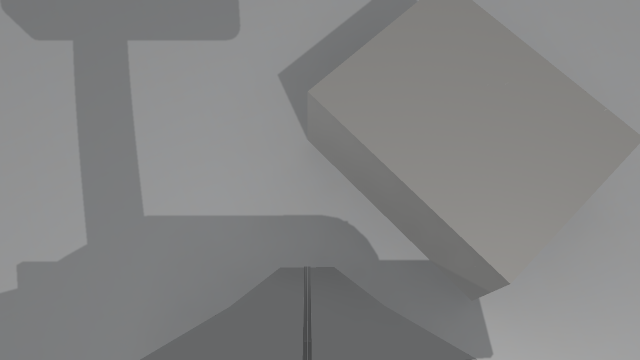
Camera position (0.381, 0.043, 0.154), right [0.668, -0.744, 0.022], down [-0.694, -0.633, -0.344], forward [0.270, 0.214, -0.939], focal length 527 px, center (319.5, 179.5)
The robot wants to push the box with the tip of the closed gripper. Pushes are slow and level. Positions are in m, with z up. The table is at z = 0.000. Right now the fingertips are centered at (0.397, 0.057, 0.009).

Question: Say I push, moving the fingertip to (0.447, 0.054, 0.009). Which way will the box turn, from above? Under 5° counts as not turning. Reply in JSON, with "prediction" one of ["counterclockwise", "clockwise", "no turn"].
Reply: {"prediction": "no turn"}

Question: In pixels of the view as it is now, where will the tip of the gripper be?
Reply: (428, 170)
